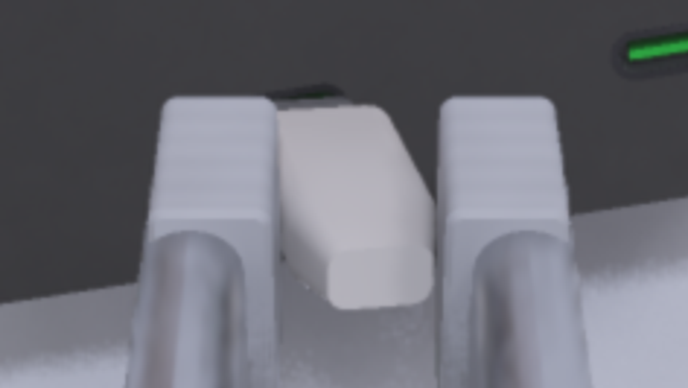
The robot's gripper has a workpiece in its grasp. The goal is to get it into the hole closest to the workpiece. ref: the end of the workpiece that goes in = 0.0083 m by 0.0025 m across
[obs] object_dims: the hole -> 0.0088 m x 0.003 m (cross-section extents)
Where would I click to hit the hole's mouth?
[293, 112]

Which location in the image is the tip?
[305, 111]

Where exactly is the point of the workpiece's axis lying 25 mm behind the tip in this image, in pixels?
[366, 246]

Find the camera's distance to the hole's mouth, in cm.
18.6 cm

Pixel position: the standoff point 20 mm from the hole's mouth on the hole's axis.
[267, 168]

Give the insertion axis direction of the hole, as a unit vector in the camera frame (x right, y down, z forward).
[0.07, -0.31, 0.95]

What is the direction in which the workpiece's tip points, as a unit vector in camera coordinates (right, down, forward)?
[-0.20, -0.48, 0.85]

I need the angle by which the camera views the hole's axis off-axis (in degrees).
14.3°

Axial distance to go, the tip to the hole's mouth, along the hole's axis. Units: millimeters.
Unclear when looking along the axis: probably 0 to 19 mm. A side view would settle it.

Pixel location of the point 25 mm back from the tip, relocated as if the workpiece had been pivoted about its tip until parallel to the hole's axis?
[273, 187]

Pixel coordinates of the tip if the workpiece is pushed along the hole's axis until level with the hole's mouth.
[315, 88]

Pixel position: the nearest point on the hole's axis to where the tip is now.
[282, 136]

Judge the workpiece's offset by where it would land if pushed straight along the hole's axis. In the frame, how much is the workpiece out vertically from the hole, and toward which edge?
2 mm, toward the top edge

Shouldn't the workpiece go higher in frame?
No

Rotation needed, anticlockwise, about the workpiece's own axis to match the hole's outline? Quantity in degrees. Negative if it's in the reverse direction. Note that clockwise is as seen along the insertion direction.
11.2

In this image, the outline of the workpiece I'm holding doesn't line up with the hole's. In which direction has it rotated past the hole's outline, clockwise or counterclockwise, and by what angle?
Clockwise, 11.2°.

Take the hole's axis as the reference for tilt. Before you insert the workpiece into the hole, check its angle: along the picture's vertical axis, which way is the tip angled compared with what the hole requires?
Up

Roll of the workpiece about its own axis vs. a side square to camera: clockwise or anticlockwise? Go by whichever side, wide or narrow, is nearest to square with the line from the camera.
clockwise

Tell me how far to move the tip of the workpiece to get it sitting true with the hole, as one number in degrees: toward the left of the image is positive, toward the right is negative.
-15.8°

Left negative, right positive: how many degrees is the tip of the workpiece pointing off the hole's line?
-15.8°
